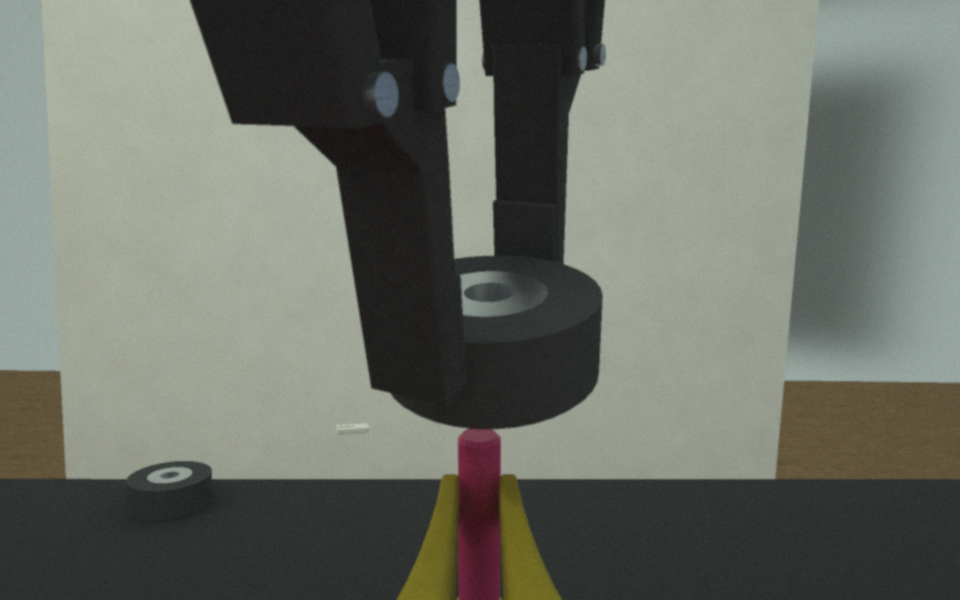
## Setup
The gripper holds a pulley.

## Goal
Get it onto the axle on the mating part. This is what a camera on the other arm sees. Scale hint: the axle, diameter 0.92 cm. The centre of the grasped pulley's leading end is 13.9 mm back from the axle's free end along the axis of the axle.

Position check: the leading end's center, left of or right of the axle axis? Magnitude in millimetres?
right, 2.5 mm

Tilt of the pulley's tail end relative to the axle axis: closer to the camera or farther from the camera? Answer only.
closer

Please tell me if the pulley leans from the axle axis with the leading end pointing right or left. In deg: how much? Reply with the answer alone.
right, 2°

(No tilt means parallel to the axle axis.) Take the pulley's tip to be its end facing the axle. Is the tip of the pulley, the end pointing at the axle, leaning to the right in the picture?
Yes

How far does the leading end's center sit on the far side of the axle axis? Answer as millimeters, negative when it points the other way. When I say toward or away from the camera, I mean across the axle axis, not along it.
+0.8

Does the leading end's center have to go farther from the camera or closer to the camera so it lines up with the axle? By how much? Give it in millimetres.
closer, 0.8 mm
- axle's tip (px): (479, 434)
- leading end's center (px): (491, 370)
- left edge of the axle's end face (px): (461, 434)
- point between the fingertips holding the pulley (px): (483, 325)
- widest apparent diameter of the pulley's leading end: 214 px
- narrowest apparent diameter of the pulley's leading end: 106 px
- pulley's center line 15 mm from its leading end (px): (489, 303)
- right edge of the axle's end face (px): (496, 434)
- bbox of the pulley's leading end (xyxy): [385, 325, 598, 432]
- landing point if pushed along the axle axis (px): (491, 432)
